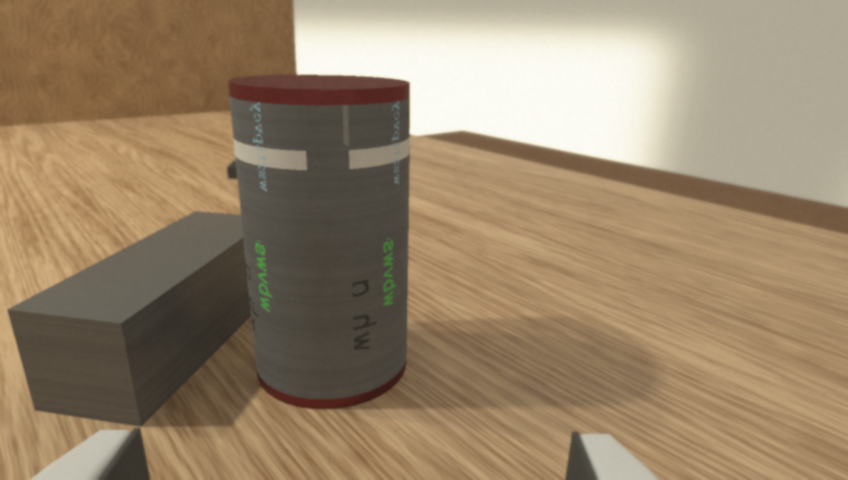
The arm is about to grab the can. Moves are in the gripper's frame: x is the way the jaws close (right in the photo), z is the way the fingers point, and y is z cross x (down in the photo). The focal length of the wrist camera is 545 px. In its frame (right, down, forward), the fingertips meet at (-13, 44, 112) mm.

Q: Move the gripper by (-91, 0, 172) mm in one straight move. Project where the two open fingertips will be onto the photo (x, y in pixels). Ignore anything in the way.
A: (121, 201) and (296, 204)

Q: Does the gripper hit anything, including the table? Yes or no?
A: Yes
